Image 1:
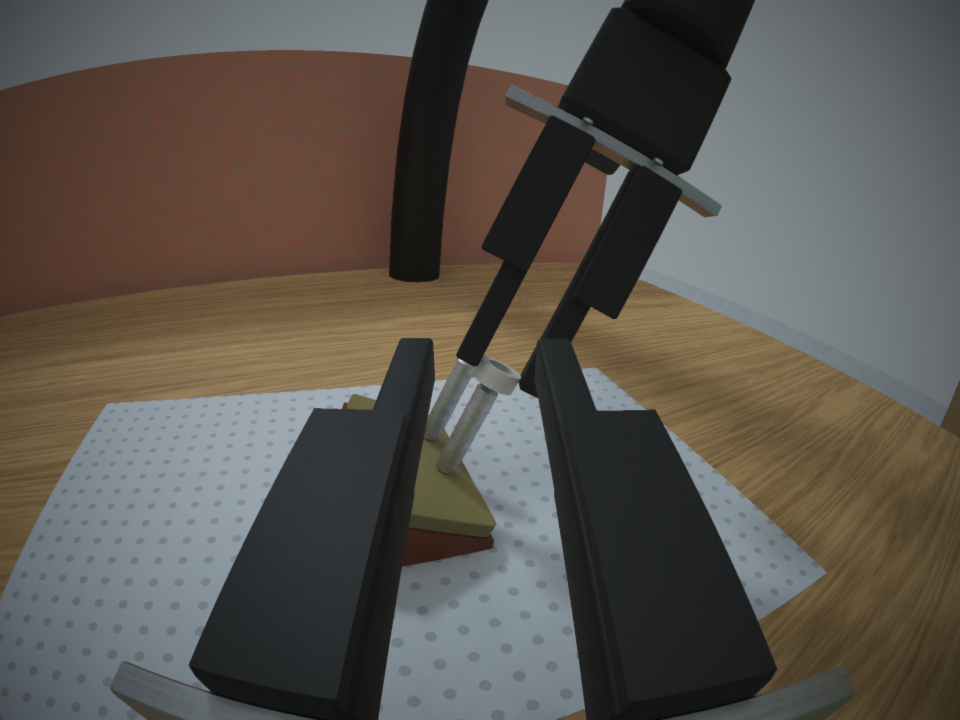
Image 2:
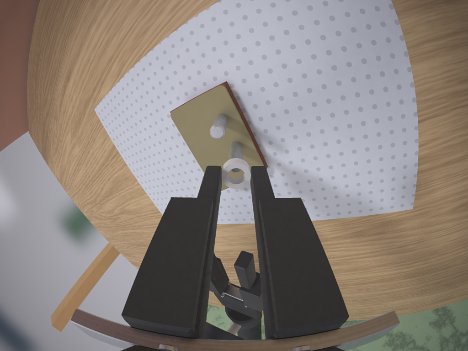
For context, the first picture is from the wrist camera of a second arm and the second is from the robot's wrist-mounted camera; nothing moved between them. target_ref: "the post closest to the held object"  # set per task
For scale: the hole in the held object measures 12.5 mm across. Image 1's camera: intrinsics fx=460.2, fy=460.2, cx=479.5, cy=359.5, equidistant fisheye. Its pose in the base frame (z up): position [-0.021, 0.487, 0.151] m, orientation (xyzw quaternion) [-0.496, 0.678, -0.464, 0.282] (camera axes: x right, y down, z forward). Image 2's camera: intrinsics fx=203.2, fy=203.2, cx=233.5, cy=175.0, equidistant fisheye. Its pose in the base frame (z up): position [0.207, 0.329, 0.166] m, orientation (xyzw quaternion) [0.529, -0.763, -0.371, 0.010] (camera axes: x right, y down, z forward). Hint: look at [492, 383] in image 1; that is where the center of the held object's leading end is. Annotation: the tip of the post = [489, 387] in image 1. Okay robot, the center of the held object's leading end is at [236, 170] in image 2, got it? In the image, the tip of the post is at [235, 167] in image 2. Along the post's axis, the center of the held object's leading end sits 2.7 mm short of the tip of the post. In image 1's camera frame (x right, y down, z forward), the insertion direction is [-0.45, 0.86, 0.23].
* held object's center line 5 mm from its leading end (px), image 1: [497, 374]
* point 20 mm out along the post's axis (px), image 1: [509, 349]
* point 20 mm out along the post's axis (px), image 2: [235, 180]
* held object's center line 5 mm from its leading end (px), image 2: [236, 173]
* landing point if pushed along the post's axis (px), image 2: [236, 169]
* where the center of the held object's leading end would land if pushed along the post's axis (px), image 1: [489, 388]
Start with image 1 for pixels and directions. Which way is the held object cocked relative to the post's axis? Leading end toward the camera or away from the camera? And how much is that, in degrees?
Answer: 1 degree toward
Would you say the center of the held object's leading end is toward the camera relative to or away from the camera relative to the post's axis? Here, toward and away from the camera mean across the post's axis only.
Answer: toward
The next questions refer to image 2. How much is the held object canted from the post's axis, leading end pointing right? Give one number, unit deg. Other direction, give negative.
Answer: -1
